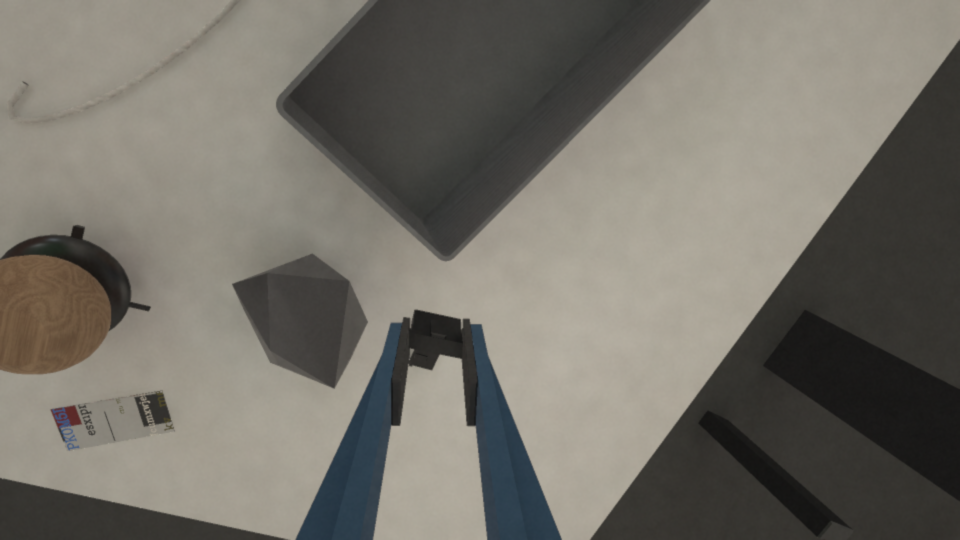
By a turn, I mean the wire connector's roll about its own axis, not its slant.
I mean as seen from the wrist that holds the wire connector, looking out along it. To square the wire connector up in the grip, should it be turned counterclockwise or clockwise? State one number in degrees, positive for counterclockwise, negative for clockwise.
+12
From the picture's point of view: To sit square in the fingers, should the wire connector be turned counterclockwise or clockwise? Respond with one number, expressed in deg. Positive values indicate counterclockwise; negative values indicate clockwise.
+12
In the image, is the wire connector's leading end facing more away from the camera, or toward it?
away
